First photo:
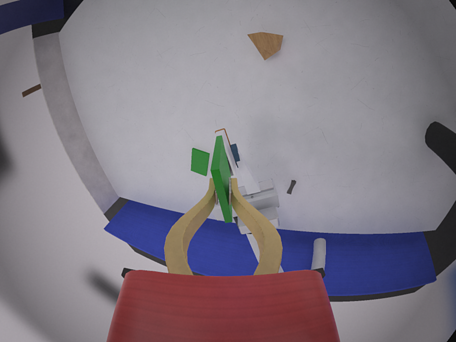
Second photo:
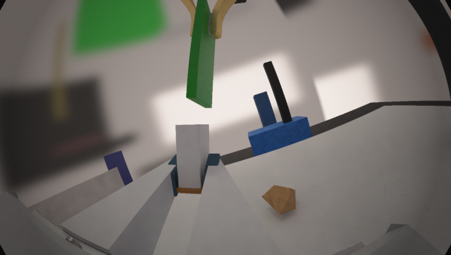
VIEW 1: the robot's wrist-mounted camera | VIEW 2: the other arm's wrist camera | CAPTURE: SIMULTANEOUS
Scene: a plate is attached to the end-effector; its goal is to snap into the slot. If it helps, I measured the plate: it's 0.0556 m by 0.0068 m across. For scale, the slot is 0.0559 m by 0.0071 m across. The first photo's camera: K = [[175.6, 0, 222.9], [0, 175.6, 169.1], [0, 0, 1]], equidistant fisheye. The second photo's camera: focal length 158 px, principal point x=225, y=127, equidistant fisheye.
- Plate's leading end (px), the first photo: x=223, y=156
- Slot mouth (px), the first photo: x=225, y=159
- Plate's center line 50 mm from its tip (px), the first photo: x=223, y=176
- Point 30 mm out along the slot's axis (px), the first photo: x=224, y=170
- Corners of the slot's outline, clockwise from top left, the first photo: x=216, y=141, x=221, y=140, x=233, y=175, x=229, y=176
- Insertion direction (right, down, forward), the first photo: [0.05, -0.49, 0.87]
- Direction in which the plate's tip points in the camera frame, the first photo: [0.02, -0.46, 0.89]
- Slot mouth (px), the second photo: x=196, y=124
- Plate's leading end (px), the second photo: x=201, y=104
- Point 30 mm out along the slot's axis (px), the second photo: x=196, y=84
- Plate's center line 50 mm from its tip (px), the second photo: x=205, y=48
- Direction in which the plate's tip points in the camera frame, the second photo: [-0.03, 1.00, 0.00]
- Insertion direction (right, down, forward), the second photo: [0.01, 1.00, 0.02]
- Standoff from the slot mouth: 16 mm
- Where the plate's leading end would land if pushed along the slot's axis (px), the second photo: x=201, y=124
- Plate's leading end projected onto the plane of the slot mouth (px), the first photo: x=224, y=151
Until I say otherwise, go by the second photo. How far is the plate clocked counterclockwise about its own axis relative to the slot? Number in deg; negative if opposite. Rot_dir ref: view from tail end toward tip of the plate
-6
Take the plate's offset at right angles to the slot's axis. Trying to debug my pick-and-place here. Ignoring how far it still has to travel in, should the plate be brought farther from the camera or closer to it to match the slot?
Closer
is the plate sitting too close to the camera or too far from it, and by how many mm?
too far from the camera, 11 mm
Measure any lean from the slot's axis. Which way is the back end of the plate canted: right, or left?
It's canted right.
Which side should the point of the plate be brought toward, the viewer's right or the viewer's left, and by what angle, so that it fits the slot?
The viewer's right, 2°
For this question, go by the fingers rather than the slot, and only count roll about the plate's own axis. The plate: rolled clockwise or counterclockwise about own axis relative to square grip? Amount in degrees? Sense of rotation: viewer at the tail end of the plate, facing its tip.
Counterclockwise, 12°
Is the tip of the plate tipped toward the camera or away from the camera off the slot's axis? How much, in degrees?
Toward, 1°
